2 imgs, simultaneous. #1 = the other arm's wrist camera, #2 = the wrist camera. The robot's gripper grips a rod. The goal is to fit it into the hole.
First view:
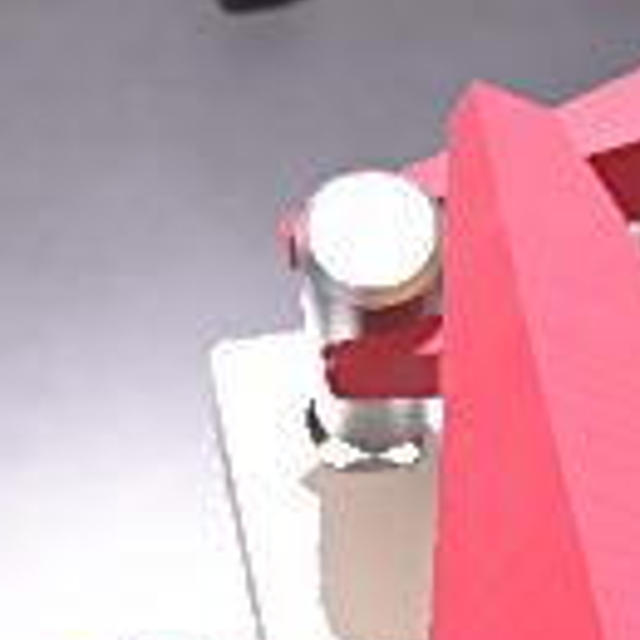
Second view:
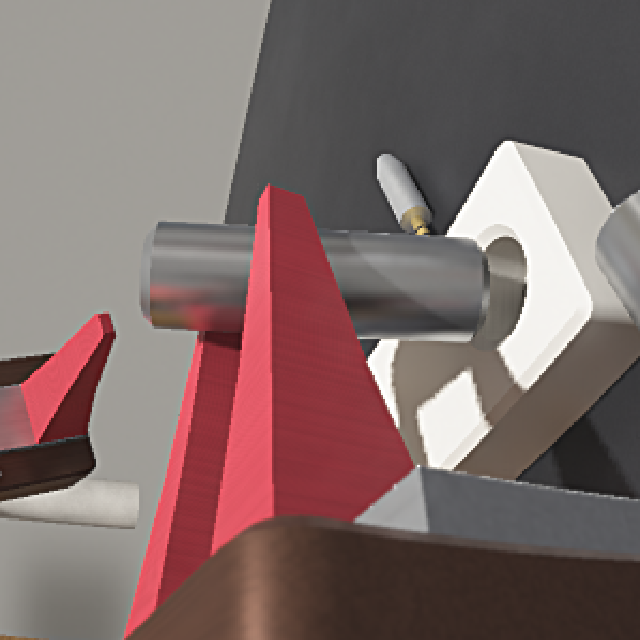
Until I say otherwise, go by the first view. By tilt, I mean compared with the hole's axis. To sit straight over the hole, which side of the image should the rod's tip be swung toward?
Left

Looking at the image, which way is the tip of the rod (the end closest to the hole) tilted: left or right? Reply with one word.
right

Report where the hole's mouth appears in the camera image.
[367, 413]

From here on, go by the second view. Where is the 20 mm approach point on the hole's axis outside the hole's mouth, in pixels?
[398, 275]

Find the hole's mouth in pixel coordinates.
[490, 287]

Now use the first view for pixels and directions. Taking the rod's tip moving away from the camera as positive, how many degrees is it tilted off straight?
15°

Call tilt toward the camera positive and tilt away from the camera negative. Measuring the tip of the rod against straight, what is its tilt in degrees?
-15°

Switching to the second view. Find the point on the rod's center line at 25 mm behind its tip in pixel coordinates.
[347, 284]

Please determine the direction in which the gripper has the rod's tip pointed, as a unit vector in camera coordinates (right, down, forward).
[1.00, 0.05, -0.01]

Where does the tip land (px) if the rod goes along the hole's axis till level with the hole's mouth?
[492, 292]

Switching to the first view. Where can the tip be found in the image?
[375, 400]

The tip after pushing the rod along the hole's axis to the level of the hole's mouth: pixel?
[374, 412]

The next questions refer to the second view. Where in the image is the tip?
[477, 290]

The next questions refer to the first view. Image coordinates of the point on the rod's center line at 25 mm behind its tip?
[374, 341]

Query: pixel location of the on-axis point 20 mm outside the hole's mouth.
[374, 339]

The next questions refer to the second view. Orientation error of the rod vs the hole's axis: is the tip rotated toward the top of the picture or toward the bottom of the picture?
Up

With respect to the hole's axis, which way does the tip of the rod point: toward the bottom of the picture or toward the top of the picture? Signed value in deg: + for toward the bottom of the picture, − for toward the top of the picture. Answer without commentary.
-5
